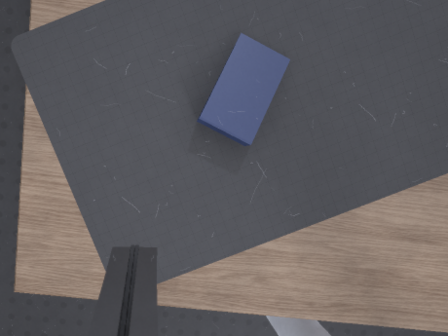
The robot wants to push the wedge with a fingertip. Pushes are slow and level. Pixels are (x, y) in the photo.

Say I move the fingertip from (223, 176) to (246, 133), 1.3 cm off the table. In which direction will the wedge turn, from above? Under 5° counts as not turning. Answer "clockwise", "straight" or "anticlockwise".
anticlockwise
